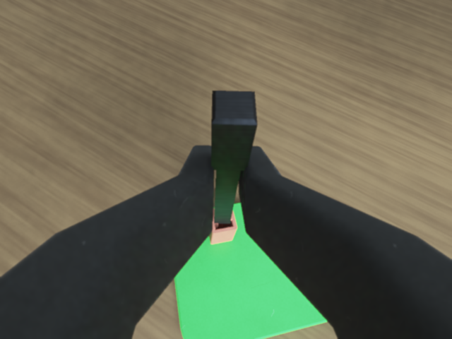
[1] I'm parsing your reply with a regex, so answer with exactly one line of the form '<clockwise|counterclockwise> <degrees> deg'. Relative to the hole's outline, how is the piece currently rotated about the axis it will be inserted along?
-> clockwise 12 deg
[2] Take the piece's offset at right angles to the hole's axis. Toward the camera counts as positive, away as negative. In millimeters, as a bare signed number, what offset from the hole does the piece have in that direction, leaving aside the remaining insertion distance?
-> -1.1
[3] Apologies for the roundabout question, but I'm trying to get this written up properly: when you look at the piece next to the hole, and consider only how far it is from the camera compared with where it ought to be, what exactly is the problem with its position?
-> It's too far from the camera
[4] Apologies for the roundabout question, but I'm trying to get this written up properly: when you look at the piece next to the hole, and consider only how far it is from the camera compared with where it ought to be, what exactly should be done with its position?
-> Move it closer to the camera
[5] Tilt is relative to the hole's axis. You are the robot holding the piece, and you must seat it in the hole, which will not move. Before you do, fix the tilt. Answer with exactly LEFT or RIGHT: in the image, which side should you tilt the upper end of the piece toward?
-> RIGHT
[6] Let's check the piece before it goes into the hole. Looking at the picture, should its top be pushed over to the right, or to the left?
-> Right
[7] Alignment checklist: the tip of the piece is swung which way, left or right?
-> right
